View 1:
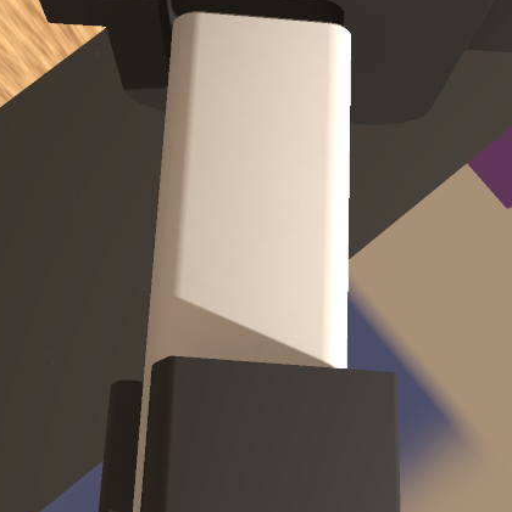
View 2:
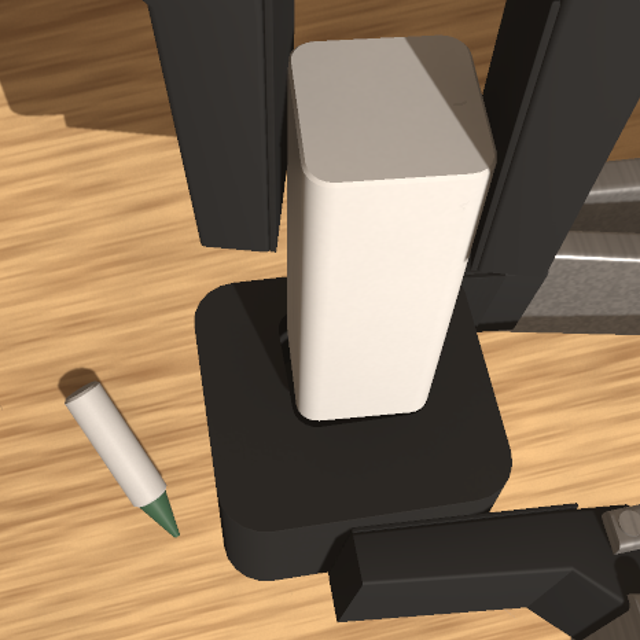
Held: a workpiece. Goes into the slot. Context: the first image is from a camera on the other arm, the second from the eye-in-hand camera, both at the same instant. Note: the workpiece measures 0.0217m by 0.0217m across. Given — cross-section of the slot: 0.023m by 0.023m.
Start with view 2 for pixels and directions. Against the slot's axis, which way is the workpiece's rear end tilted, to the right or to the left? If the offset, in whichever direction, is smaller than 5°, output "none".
none

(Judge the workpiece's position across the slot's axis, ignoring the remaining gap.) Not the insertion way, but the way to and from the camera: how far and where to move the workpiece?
1.0 mm farther from the camera

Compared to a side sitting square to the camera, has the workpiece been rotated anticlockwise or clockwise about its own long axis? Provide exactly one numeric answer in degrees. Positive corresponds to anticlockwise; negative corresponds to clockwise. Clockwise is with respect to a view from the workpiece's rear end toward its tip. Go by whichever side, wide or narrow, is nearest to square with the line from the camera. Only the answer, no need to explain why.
+14

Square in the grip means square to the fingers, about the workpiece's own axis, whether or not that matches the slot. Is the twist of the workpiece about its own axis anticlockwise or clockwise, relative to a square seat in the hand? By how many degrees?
Anticlockwise, 11°

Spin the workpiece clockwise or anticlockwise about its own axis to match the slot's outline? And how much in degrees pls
Anticlockwise, 3°

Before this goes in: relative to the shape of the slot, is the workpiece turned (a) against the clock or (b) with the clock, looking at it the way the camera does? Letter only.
b

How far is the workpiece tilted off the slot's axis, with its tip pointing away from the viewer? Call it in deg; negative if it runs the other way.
+1
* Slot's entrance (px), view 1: [249, 40]
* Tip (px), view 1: [257, 55]
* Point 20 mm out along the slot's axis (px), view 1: [240, 184]
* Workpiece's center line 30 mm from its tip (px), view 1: [246, 282]
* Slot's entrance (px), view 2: [352, 360]
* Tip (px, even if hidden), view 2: [355, 359]
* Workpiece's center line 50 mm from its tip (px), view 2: [383, 154]
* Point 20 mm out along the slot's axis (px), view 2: [362, 294]
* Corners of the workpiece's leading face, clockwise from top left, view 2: [287, 311], [407, 302], [427, 409], [300, 421]
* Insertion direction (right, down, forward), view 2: [-0.07, 0.45, 0.89]
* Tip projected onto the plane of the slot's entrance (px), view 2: [354, 366]
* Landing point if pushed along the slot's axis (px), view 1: [258, 40]
